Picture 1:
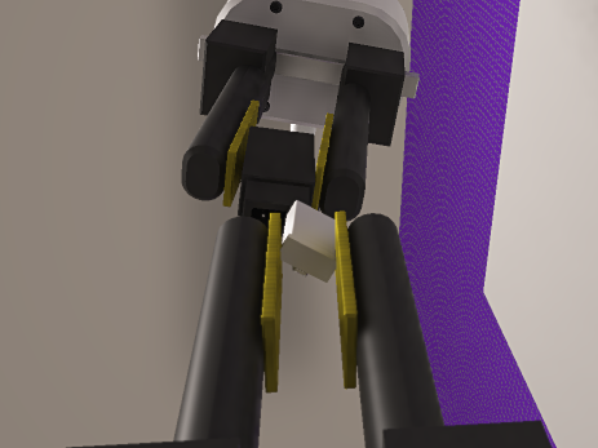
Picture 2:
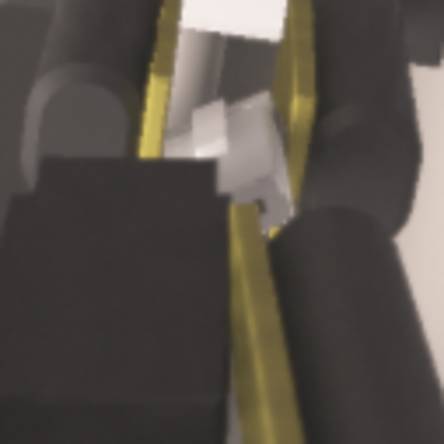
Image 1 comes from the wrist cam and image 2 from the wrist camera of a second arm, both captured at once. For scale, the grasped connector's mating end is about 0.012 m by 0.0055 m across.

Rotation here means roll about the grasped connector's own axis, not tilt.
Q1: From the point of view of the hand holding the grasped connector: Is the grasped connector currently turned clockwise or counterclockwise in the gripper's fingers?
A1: clockwise
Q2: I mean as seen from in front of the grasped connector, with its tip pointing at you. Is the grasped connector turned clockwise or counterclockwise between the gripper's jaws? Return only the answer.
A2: counterclockwise
